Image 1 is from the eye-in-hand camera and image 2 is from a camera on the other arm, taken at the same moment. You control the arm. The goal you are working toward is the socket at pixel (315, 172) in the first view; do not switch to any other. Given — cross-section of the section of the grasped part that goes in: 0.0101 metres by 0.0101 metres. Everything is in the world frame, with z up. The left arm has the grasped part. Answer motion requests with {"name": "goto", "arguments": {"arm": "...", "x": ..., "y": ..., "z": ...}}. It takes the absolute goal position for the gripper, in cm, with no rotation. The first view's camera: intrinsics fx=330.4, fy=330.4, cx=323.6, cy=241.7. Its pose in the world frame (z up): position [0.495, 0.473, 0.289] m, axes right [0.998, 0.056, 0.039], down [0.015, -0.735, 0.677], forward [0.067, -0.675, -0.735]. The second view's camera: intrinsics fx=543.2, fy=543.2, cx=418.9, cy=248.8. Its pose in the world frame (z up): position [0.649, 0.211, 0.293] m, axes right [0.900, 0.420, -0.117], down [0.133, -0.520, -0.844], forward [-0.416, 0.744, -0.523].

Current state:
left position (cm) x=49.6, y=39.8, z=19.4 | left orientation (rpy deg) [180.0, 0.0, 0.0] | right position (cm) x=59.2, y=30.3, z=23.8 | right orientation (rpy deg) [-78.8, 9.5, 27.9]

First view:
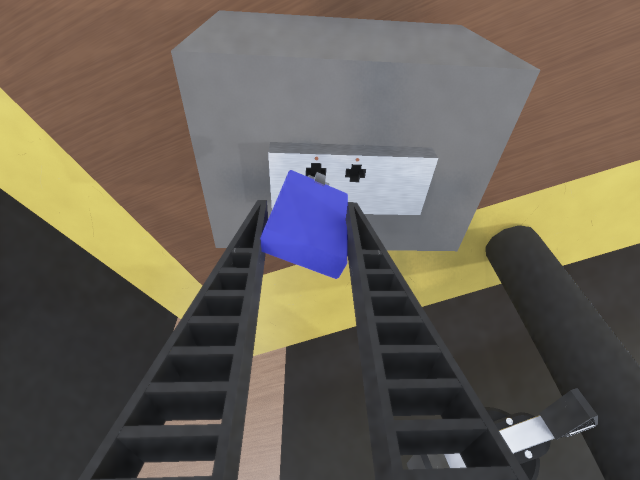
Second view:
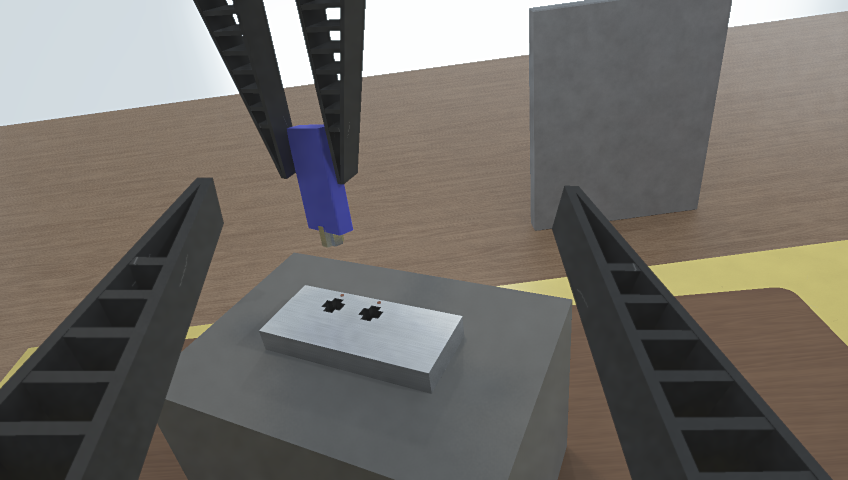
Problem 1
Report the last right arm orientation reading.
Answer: [-78.8, 9.5, 27.9]

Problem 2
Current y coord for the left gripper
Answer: 39.8 cm
